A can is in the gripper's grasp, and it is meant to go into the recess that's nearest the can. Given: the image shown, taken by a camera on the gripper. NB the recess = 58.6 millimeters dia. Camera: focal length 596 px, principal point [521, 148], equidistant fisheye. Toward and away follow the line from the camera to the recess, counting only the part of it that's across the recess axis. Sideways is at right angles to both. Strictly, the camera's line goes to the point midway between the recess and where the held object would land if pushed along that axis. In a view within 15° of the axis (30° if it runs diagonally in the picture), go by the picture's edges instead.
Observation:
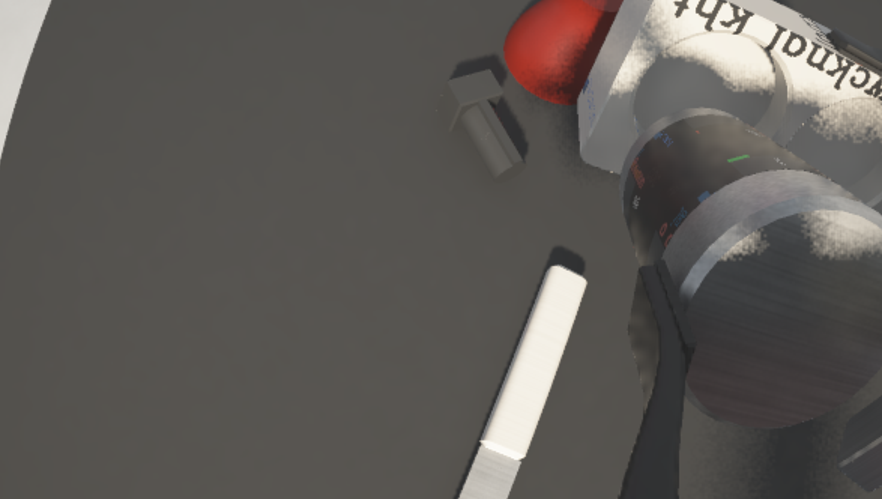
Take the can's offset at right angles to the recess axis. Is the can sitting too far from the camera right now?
Yes

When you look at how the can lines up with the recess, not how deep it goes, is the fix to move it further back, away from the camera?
No

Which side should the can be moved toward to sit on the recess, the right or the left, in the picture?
right

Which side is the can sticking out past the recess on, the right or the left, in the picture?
left

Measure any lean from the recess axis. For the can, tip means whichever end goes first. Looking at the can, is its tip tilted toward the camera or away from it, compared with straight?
away

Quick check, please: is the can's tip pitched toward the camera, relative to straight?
No

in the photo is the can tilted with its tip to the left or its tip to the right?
left
